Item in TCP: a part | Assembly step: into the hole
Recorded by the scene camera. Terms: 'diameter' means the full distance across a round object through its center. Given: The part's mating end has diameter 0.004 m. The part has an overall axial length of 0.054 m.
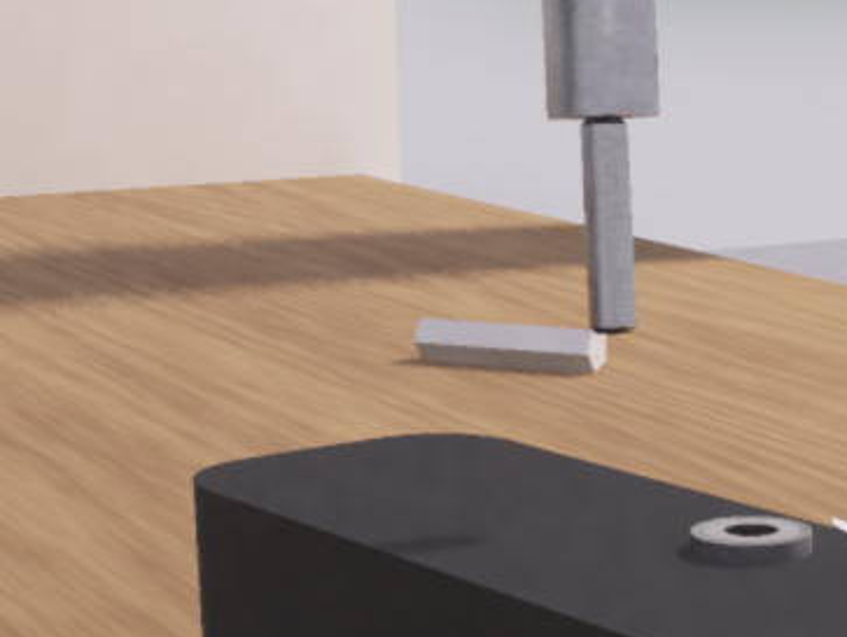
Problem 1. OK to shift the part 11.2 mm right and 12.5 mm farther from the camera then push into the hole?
No. That move goes the wrong way. Swing the part's tail end 7 degrees closer to the camera, pivoting on its tip. Move the part 11.2 mm right and 12.5 mm closer to the camera. Then push it straight in.
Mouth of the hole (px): (751, 530)
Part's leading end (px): (613, 333)
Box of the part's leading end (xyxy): [596, 332, 629, 334]
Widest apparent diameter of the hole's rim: 55 px
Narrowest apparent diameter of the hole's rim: 13 px
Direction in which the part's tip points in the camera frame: [0.04, 0.99, 0.12]
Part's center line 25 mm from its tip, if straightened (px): (608, 31)
